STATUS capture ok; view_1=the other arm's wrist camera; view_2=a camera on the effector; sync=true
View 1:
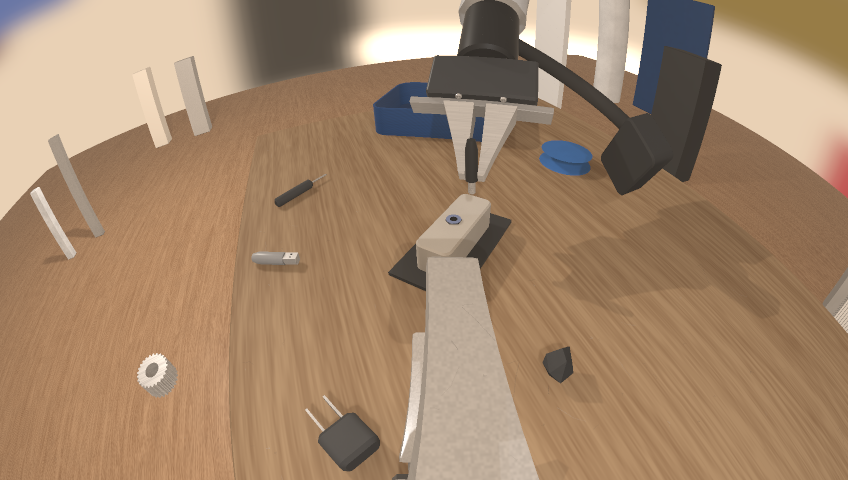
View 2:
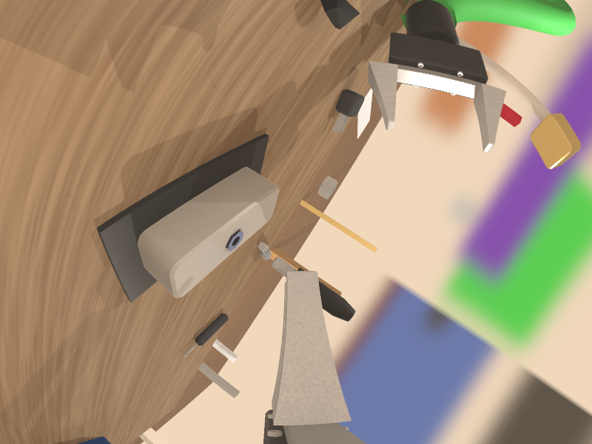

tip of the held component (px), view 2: [274, 260]
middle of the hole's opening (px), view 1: [453, 218]
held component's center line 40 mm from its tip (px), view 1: [471, 142]
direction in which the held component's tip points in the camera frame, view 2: [-0.80, -0.56, 0.19]
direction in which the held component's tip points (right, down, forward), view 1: [0.08, 0.78, 0.62]
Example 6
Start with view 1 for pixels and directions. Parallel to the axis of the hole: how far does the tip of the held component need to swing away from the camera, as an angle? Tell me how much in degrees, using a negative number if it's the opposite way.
0.7
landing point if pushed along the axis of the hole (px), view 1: [470, 220]
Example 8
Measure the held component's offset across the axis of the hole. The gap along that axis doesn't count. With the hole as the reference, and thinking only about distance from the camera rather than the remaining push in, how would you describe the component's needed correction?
Further from the camera
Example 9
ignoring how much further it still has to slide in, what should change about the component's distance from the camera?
make it farther
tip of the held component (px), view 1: [471, 193]
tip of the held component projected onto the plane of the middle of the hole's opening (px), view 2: [231, 230]
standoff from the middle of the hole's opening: 24.7 mm
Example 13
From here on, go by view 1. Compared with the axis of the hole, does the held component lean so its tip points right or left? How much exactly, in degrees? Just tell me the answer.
right, 2.7 degrees
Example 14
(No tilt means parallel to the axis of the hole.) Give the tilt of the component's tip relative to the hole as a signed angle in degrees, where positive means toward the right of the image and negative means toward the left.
+2.7°
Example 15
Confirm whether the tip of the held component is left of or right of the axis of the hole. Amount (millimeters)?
right, 13.1 mm
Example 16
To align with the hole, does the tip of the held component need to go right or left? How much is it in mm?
left, 13.1 mm
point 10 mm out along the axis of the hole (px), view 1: [453, 208]
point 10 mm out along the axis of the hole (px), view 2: [250, 252]
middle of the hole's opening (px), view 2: [235, 241]
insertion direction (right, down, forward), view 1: [0.04, 0.77, 0.64]
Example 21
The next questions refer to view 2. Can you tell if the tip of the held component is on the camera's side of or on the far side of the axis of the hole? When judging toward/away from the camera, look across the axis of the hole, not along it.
camera's side
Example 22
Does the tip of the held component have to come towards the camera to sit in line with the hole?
no
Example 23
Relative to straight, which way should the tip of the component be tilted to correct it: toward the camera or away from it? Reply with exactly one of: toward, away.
away
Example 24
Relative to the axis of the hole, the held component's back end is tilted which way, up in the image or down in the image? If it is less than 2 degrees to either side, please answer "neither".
neither
